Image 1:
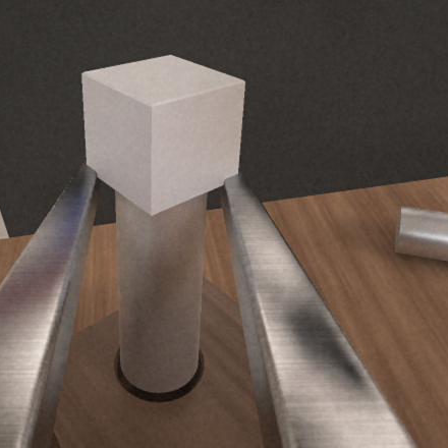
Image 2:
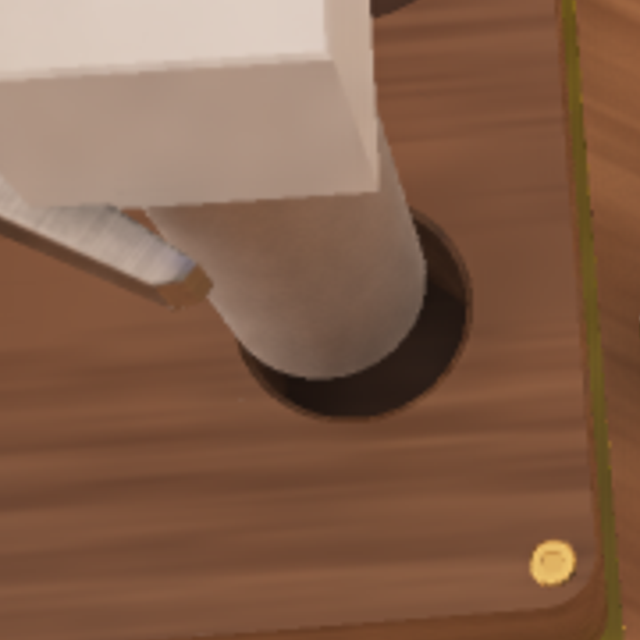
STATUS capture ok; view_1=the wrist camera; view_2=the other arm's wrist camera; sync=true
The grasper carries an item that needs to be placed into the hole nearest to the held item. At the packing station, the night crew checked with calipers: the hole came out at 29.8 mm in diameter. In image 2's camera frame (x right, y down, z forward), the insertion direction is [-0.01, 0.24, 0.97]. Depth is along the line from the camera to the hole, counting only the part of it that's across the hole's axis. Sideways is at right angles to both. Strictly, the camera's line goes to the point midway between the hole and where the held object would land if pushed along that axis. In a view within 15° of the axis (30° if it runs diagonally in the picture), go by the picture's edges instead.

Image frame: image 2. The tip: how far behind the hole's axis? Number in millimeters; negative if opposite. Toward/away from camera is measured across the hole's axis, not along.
+3.3
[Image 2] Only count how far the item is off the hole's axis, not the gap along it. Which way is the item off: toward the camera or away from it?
Away from the camera, 3.3 mm.
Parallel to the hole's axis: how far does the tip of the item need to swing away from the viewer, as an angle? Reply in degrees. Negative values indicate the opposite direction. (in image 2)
-1.6
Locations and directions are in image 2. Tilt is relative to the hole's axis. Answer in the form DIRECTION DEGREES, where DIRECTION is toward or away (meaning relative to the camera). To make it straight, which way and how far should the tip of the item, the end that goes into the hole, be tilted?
toward 1.6
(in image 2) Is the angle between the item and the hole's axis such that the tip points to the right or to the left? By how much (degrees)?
Left, 0.8°
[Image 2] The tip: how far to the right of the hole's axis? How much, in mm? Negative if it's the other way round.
-1.7
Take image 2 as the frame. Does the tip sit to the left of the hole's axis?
Yes
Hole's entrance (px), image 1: [159, 361]
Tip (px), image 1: [159, 359]
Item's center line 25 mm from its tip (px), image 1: [160, 301]
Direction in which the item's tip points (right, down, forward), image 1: [-0.03, 0.91, 0.41]
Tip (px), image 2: [323, 279]
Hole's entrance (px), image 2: [353, 307]
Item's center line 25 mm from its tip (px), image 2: [290, 215]
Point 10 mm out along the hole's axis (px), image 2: [340, 283]
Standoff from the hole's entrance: 5.6 mm
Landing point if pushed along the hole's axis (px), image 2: [330, 293]
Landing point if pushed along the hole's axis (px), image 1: [159, 370]
